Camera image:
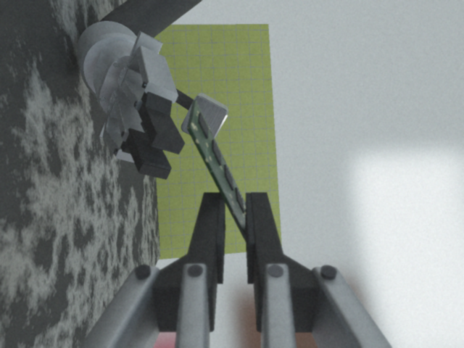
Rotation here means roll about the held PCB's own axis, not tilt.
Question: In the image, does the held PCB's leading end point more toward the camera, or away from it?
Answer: Away

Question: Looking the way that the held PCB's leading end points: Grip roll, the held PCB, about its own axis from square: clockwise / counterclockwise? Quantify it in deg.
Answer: 22° counterclockwise

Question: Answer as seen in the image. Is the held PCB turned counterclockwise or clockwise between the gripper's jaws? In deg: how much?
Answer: 22° counterclockwise

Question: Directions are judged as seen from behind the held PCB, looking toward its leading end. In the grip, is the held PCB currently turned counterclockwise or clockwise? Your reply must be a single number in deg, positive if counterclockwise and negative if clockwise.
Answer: 22

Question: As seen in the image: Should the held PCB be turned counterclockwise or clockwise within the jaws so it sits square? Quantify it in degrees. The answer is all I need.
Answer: 22° clockwise
